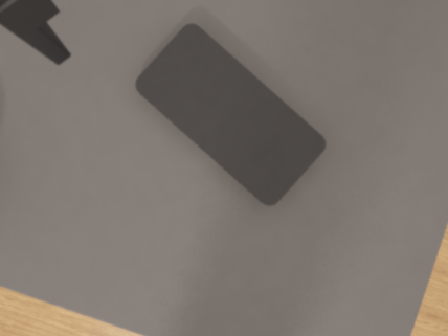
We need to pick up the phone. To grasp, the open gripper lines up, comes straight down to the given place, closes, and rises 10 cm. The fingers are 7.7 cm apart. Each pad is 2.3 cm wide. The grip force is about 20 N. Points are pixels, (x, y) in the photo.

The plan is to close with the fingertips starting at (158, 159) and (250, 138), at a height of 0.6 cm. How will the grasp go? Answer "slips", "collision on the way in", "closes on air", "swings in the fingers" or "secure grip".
collision on the way in
